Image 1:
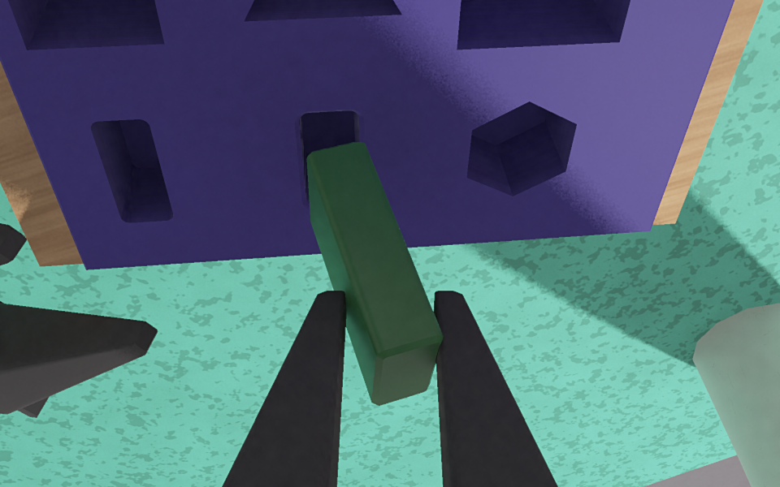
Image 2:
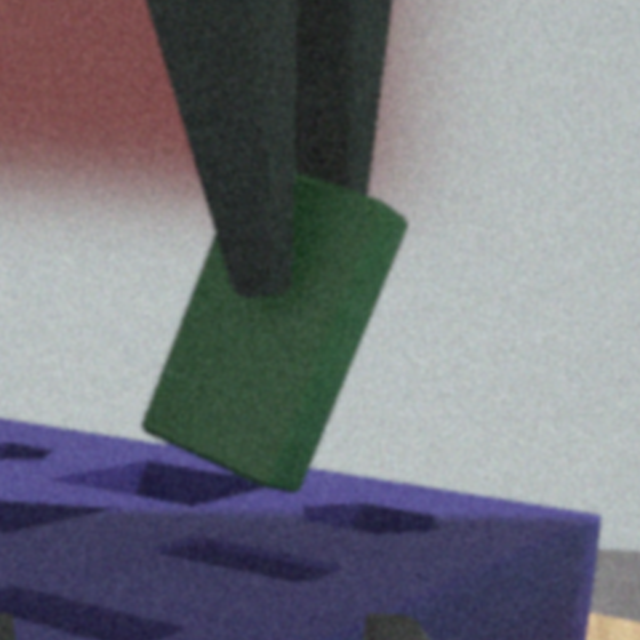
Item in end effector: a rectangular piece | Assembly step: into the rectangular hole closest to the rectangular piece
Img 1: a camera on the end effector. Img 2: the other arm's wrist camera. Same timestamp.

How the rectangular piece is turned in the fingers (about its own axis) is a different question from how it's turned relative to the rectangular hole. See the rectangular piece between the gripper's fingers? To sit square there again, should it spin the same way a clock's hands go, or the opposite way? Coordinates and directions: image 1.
It should spin the opposite way to a clock's hands, by 3°.

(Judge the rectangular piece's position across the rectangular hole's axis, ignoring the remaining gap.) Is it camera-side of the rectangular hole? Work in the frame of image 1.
Yes.

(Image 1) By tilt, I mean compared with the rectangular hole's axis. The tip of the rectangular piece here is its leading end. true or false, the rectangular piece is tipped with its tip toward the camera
true

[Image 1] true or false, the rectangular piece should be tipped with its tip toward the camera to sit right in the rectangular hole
false

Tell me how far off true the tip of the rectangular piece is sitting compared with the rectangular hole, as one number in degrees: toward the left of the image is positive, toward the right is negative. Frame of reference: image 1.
13°

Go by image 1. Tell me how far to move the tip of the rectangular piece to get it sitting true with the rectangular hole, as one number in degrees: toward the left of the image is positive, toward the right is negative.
-13°
